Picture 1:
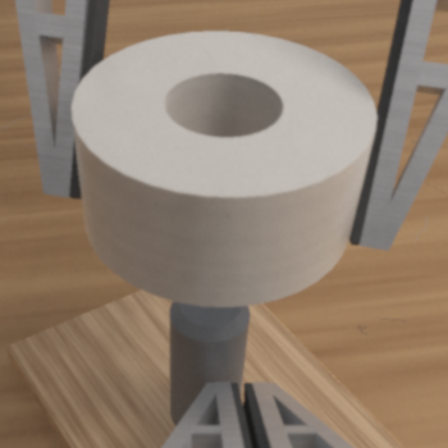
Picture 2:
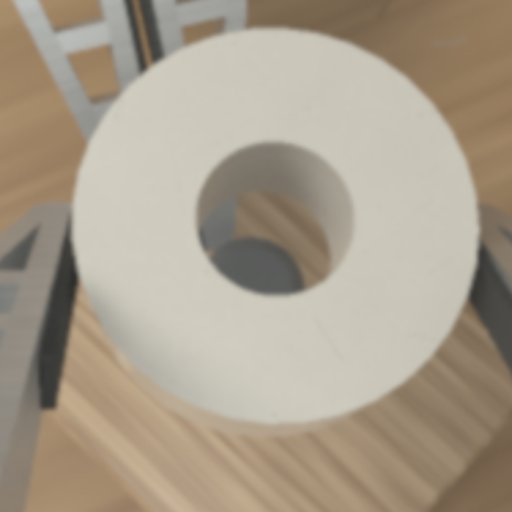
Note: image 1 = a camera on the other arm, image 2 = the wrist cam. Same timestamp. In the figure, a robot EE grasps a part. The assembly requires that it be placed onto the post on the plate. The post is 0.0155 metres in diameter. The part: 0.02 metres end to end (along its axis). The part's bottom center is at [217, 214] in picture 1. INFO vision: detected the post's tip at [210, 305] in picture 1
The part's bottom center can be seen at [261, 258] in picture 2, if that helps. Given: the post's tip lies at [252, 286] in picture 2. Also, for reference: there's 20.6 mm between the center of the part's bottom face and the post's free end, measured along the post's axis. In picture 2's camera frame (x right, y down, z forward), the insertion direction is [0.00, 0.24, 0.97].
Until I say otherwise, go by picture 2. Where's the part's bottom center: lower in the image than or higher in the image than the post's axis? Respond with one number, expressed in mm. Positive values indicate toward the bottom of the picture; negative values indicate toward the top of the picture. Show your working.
Bottom at [261, 258], post at [252, 286]
Gap along the axis ≈ 20.6 mm
Pushed straight on, it lands at [250, 289]
Its miss has a component of 3.5 px toward the bottom of the picture
Scale that way ≈ 6.89 px/mm
Offset = 3.5 / 6.89 = 0.5 mm
Final answer: 0.5
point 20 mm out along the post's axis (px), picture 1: [214, 219]
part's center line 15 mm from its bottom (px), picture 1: [222, 134]
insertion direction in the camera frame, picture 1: [-0.01, 0.62, 0.79]
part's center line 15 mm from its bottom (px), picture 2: [271, 228]
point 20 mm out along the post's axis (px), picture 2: [263, 255]
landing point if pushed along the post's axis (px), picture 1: [212, 303]
